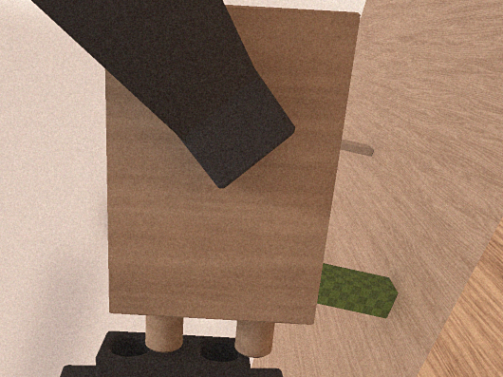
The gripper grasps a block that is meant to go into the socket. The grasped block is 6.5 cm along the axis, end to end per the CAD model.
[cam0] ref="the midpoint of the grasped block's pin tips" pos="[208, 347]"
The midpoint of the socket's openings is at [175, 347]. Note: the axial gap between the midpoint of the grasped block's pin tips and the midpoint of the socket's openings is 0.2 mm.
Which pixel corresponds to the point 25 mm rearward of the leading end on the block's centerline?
[215, 238]

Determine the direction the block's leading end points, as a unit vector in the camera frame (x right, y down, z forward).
[-0.05, 0.94, 0.34]

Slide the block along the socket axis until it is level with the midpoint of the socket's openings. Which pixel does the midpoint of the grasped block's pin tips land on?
[208, 348]

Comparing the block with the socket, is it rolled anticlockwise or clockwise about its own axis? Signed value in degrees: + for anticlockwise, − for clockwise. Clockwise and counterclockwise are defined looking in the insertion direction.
0

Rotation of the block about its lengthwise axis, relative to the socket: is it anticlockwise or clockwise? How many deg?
0°

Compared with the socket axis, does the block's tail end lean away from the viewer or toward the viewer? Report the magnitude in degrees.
1° away

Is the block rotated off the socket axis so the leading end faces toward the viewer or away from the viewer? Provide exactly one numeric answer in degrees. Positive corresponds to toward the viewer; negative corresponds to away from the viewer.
1

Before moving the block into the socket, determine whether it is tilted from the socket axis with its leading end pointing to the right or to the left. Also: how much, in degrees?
0°
